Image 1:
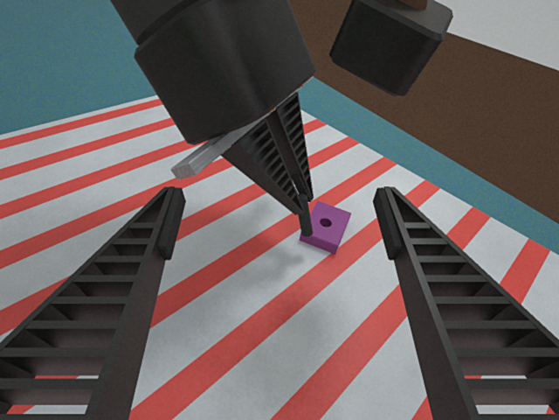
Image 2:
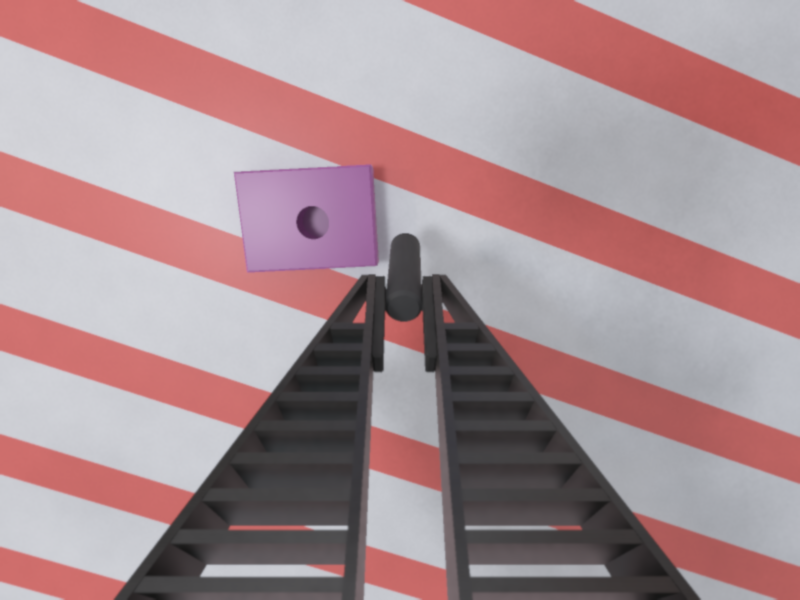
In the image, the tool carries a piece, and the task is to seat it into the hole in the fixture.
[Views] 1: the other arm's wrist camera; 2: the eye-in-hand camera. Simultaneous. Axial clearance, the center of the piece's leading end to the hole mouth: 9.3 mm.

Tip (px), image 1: x=307, y=233
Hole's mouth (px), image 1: x=325, y=222
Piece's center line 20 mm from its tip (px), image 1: x=303, y=209
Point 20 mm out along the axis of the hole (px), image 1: x=331, y=202
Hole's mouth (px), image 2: x=312, y=222
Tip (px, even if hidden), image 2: x=405, y=245
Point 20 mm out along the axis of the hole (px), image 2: x=295, y=227
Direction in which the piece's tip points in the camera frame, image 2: [0.02, -0.53, 0.85]
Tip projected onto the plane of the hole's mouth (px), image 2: x=405, y=241
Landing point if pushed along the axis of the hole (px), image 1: x=305, y=242

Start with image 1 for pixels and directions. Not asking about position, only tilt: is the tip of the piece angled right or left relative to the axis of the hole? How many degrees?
18 degrees right

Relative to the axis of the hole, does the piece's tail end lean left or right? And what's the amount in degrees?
18 degrees left

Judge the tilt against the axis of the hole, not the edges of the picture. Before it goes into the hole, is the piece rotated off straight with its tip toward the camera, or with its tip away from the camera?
It's rotated with its tip toward the camera.

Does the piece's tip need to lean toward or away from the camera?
It needs to lean away from the camera.

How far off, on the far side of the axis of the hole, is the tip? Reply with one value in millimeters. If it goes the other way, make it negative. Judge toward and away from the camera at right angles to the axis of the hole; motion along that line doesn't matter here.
-24.3

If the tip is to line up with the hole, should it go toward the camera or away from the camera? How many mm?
24.3 mm away

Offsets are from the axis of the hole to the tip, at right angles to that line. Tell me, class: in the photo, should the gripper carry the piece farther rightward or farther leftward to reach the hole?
It should carry it farther rightward.

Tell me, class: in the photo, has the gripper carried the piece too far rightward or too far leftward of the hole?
It has carried it too far leftward.
